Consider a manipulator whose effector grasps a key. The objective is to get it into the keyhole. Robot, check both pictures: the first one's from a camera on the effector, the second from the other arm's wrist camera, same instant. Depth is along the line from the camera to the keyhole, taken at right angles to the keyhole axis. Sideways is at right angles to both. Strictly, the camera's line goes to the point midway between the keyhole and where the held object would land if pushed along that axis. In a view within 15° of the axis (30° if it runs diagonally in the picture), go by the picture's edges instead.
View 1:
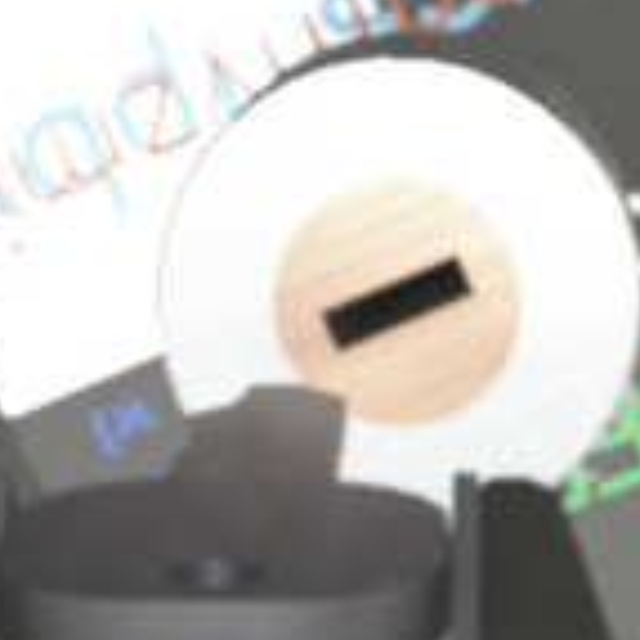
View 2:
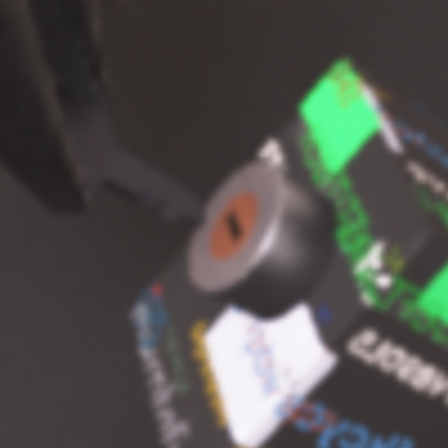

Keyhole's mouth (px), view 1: (397, 303)
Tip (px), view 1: (272, 401)
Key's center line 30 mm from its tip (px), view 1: (227, 568)
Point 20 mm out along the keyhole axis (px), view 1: (371, 381)
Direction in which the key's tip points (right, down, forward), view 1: [-0.01, -0.28, 0.96]
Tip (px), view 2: (202, 221)
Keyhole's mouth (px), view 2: (233, 226)
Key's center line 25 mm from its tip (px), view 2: (88, 154)
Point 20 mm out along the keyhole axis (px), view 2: (146, 178)
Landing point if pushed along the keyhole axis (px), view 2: (243, 244)
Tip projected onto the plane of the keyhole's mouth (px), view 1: (290, 364)

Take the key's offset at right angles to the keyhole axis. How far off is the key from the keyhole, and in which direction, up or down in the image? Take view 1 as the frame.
3 mm down

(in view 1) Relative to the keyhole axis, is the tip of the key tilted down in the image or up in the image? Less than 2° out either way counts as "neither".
neither

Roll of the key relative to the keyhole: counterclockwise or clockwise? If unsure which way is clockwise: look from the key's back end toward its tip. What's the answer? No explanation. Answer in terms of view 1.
Clockwise

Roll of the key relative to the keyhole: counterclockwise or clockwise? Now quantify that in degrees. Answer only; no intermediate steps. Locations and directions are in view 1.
Clockwise, 24°

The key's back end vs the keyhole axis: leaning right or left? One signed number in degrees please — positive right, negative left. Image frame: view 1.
+3
